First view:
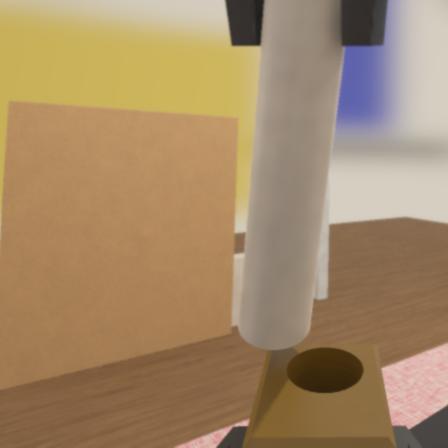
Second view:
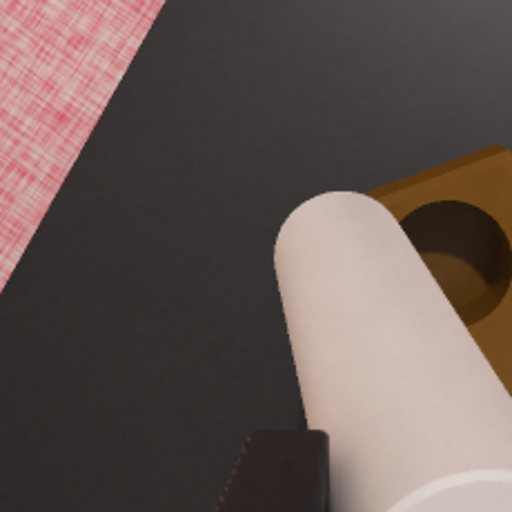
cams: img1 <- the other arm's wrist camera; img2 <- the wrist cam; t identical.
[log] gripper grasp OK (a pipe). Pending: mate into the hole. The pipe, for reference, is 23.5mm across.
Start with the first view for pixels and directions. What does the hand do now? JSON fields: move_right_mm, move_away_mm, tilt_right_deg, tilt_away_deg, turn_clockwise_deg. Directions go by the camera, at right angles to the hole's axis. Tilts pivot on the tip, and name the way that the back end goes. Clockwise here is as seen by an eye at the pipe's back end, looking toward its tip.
{"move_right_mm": 16.8, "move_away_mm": -10.7, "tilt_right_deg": -4, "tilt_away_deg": 11, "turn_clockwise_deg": 0}
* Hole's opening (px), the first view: (325, 368)
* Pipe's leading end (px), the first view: (274, 324)
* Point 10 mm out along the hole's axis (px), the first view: (326, 337)
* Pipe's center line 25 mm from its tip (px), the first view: (281, 257)
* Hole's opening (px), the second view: (448, 265)
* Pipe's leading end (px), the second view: (340, 255)
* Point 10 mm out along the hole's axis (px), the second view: (451, 273)
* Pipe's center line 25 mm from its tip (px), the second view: (358, 298)
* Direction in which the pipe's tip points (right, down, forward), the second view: [-0.14, -0.24, 0.96]
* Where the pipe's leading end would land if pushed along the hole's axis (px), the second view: (341, 249)
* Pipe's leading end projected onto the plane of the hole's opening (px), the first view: (273, 350)
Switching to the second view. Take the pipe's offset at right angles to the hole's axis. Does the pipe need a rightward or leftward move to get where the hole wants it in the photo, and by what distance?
Rightward, 19.6 mm
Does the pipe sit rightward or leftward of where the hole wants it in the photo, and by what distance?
Leftward, 19.6 mm
